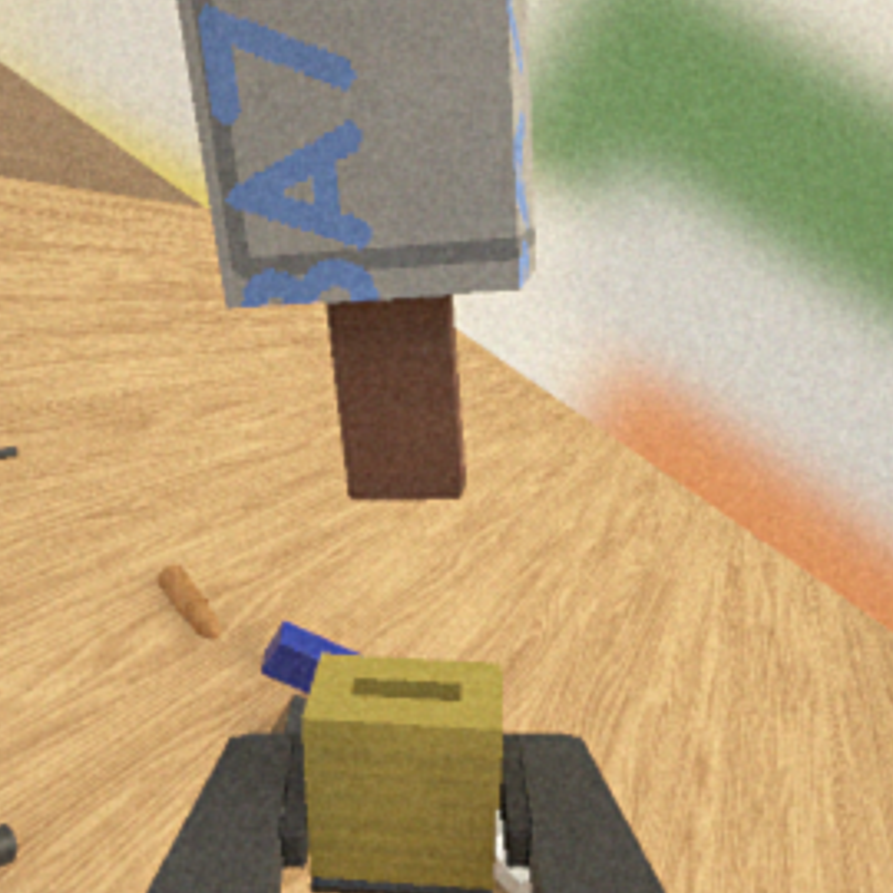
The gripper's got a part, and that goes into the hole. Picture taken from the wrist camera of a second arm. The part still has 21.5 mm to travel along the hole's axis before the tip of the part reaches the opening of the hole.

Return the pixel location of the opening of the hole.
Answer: (406, 689)
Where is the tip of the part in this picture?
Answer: (407, 495)
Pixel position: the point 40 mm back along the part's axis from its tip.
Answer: (365, 51)
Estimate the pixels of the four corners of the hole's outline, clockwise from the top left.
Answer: (354, 677), (462, 683), (461, 701), (349, 695)
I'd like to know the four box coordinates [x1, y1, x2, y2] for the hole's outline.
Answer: [349, 677, 462, 701]
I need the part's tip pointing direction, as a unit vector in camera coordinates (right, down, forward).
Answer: [0.09, 0.94, 0.32]
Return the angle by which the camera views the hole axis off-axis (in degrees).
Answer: 54 deg
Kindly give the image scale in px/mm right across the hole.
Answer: 9.4
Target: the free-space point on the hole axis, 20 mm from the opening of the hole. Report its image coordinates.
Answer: (408, 518)
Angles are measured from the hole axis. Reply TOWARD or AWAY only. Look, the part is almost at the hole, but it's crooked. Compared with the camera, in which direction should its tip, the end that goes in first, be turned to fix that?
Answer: AWAY
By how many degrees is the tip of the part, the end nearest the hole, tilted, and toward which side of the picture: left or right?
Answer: 6° to the right
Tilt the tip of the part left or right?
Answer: Left
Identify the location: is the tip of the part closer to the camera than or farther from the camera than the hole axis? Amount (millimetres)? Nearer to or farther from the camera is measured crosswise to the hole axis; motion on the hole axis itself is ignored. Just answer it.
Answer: farther, 2.1 mm
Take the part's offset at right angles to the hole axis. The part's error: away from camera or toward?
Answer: Away from the camera.
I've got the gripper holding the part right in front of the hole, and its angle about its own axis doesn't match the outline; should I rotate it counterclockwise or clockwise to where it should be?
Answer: Rotate it 8° counterclockwise.
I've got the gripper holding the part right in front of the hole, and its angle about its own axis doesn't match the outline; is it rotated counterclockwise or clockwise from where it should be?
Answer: It's rotated 8° clockwise from where it should be.
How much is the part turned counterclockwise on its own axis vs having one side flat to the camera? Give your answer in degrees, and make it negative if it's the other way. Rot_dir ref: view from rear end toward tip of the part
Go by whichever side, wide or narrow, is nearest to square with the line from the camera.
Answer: -15
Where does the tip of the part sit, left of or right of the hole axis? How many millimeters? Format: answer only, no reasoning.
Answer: left, 0.1 mm
